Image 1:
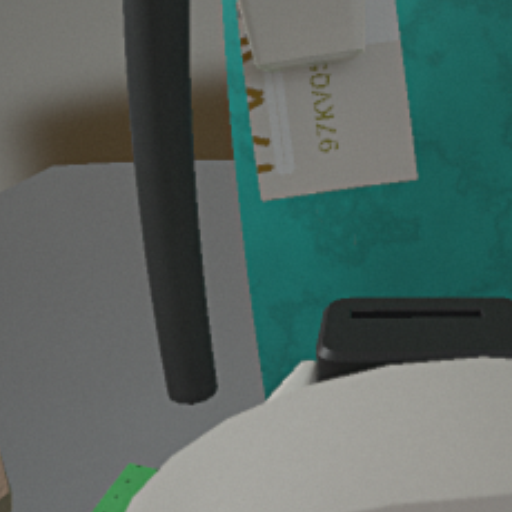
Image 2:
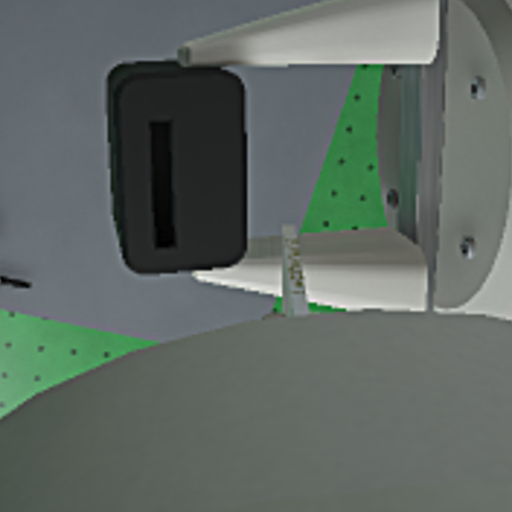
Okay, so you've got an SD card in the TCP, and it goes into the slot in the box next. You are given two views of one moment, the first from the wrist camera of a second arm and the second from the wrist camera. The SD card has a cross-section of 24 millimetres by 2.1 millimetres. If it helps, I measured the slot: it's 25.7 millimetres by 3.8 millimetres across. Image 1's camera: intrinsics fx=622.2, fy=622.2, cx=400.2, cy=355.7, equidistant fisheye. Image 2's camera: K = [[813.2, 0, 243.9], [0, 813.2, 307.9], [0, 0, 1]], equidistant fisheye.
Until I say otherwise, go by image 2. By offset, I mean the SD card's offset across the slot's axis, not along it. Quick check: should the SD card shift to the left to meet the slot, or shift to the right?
It should shift to the left.
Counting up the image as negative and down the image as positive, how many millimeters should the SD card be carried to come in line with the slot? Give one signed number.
-12.8 mm
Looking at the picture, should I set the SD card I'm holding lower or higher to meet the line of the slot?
higher
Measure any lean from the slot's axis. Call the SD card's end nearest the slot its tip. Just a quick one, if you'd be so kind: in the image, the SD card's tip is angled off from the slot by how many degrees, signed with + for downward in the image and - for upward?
-7°
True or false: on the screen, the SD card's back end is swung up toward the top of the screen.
False
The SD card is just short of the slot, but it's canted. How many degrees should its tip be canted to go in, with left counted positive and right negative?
+11°
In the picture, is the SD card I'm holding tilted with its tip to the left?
No
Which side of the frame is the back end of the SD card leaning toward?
Left
